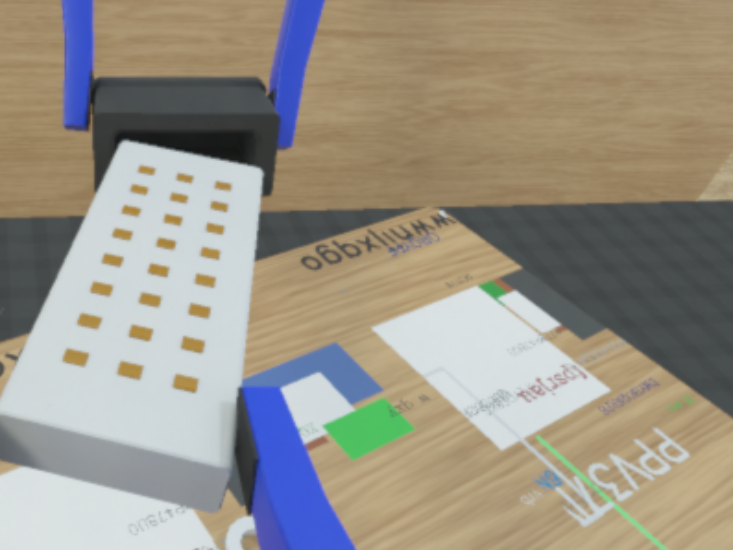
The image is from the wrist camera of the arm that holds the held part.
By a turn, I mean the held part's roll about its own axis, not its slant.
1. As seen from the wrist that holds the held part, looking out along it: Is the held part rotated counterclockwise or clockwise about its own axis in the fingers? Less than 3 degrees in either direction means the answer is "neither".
Clockwise
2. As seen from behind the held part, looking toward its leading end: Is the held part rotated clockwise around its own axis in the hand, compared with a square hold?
Yes
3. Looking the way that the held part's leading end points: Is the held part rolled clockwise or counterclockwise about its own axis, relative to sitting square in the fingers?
Clockwise
